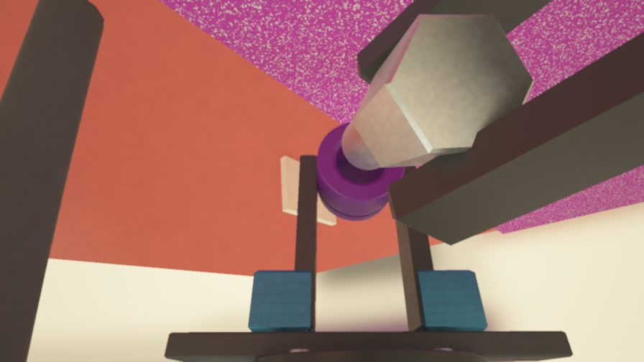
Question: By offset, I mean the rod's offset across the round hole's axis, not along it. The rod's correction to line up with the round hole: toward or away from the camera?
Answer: Away
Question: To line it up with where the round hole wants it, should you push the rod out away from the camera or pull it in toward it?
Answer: Push out
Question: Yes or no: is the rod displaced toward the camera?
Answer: Yes
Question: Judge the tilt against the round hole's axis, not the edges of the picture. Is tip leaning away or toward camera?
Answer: away
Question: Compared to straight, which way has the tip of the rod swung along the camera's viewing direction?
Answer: Away from the camera
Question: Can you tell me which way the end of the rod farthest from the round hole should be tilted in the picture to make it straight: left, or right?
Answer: Left
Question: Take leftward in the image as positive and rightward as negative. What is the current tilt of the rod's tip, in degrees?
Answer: 11°
